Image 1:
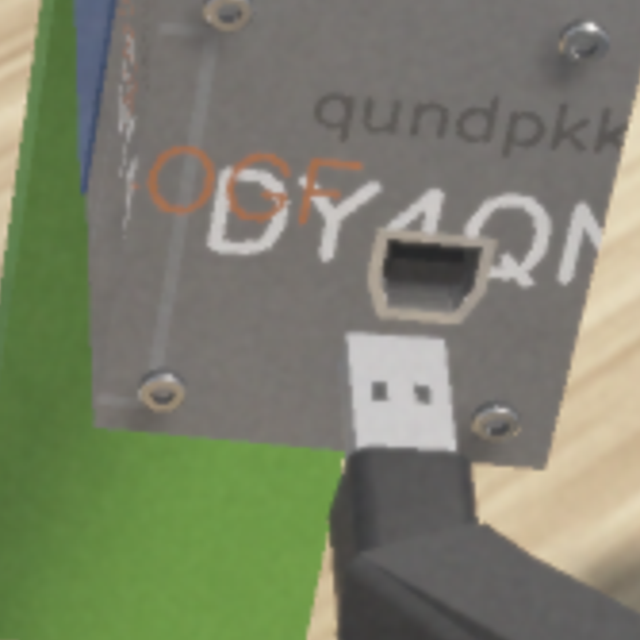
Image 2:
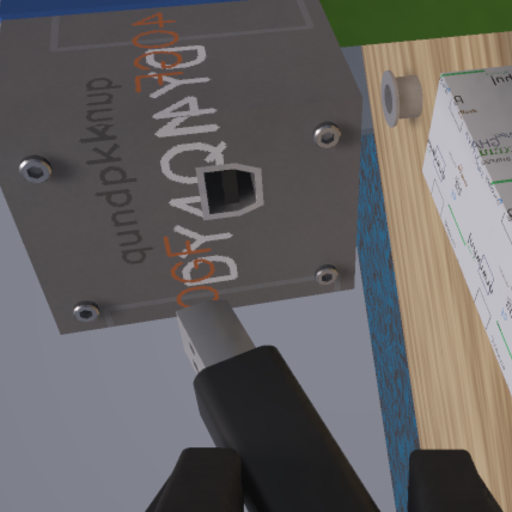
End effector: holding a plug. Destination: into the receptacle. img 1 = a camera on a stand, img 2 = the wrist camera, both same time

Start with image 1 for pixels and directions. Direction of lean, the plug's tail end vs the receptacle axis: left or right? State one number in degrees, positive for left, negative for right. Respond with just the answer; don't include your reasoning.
2

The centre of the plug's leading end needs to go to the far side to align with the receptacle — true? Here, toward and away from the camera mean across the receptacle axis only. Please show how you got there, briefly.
Image 1: tip at (387, 359), receptacle at (428, 277)
Image 2: tip at (204, 321), receptacle at (231, 190)
Let g be the gap along the axis, d the offset away from image 1's camera, and s the offset to the right in image 1
s ≈ -4.3 mm
In image 1 it looks 6.2 mm out along the axis: 0.63 g + 0.77 d + 0.01 s = 6.2
In image 2 it looks -7.3 mm across the axis (right is positive): 0.98 d - 0.21 s = -7.3
Solving: g = 20.1 mm, d = -8.4 mm
Answer: yes

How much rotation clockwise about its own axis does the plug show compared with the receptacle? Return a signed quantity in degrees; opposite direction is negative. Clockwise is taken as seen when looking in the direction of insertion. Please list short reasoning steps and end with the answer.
Across its tip, its midline runs from (339, 356) to (435, 362)
Matched to the receptacle, that would run from (339, 356) to (435, 362)
So it's rolled about 0°
Answer: 0

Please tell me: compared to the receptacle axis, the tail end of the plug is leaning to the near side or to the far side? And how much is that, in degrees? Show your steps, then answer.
If it were straight, the plug would be seen about 40° from end-on
It's seen about 56° from end-on
Its tail end leans 56 - 40 = 16° to the far side, so its tip points to the near side
Answer: far side, 16°
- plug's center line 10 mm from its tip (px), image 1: (397, 463)
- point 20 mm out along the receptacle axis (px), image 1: (450, 430)
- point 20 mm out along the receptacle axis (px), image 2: (249, 281)
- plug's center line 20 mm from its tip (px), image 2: (262, 424)
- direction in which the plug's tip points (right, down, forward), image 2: [-0.49, -0.62, 0.62]
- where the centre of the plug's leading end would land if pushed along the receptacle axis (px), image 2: (191, 227)
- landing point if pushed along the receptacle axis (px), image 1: (367, 207)
